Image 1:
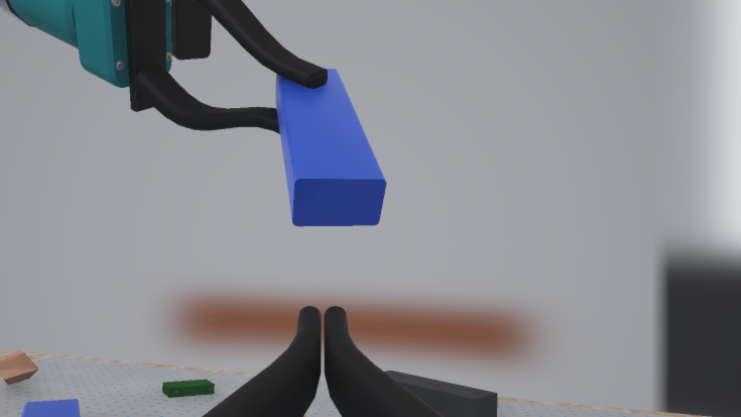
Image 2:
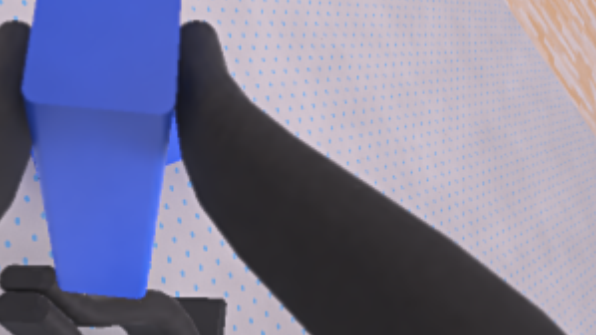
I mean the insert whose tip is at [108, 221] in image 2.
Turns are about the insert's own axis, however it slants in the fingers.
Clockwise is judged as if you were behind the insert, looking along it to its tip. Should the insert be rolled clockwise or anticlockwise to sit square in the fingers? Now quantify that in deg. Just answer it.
Anticlockwise, 6 degrees
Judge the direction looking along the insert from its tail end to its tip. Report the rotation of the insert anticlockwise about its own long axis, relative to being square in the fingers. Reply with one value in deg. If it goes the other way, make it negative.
-6
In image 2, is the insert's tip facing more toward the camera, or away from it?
Away
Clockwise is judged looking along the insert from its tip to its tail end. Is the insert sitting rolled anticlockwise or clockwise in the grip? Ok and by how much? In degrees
Anticlockwise, 6 degrees
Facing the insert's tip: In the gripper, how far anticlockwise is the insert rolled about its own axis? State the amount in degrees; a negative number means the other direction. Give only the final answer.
6
